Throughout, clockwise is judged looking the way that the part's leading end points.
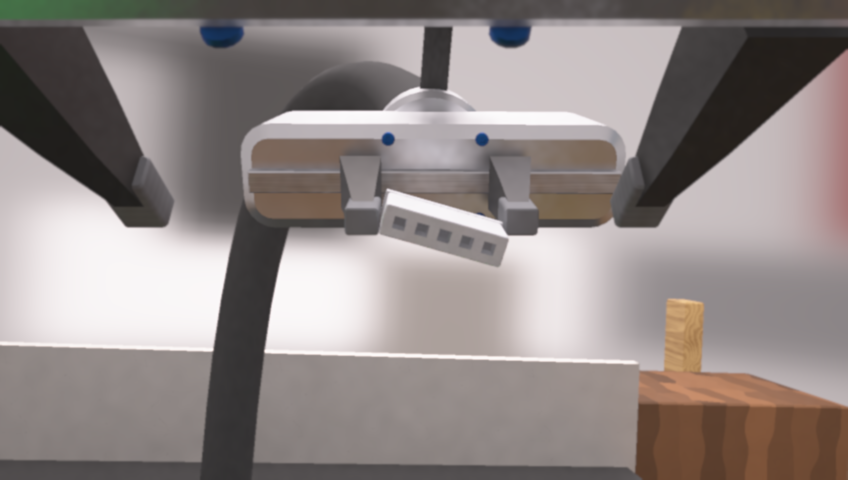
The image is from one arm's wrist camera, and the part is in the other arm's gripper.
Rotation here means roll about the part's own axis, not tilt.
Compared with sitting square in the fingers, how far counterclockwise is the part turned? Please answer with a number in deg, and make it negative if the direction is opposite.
+16
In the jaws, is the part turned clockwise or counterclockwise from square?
counterclockwise
